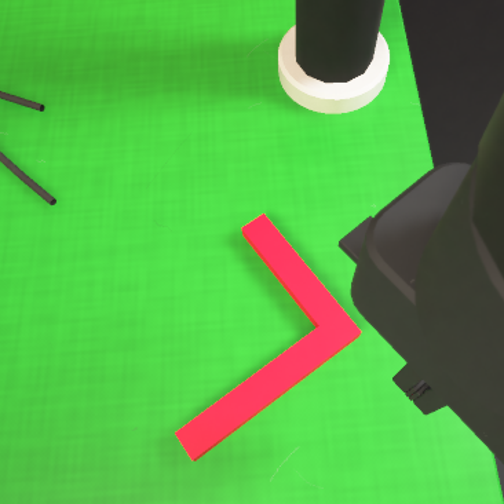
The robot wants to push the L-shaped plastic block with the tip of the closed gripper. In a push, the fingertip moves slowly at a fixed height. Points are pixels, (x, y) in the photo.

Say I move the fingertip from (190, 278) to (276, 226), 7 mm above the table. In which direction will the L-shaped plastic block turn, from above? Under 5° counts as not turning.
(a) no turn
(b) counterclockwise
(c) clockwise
c
